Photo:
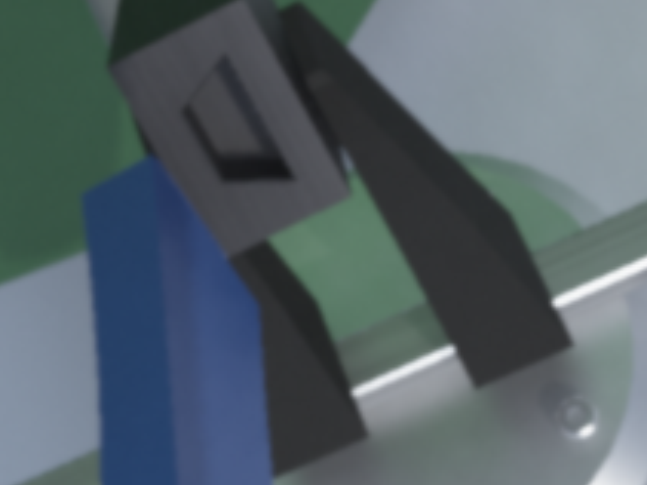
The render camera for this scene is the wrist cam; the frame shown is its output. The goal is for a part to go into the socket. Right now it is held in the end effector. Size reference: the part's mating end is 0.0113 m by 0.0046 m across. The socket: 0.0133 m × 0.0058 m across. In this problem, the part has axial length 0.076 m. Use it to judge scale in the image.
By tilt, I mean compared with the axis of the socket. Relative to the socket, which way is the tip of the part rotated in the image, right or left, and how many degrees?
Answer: Left, 3.5 degrees
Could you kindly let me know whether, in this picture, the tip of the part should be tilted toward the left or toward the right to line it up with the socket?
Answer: The tip should be tilted toward the right.
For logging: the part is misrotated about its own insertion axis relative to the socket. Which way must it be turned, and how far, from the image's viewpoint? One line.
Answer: clockwise 2.5 degrees
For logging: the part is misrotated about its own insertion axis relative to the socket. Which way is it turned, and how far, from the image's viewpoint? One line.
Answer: counterclockwise 2.5 degrees
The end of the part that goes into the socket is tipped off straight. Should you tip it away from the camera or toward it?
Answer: away
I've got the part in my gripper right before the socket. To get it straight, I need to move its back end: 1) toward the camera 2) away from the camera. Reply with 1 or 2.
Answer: 1
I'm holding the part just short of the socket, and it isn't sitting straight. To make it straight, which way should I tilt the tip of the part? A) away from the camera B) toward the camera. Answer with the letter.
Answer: A
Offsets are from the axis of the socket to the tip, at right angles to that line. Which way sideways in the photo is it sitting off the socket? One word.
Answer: left
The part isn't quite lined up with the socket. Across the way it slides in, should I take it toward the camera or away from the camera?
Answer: toward
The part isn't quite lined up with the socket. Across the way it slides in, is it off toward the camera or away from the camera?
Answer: away
